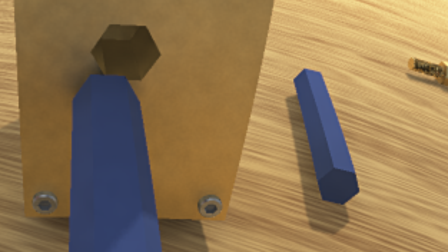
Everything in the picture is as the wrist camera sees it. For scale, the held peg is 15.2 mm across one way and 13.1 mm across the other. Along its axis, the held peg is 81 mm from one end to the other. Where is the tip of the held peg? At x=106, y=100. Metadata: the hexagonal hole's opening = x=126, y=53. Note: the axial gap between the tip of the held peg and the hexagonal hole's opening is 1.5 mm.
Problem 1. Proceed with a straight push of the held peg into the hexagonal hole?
Not yet. Swing the held peg's tail end 2° right and 3° toward the camera, pivoting on its tip. Shift the held peg 6 mm right and 10 mm toward the camera. Then guide it straight in.
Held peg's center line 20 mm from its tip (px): x=109, y=150
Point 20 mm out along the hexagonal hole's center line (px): x=136, y=92
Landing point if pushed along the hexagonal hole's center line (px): x=105, y=97
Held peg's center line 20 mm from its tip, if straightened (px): x=112, y=146
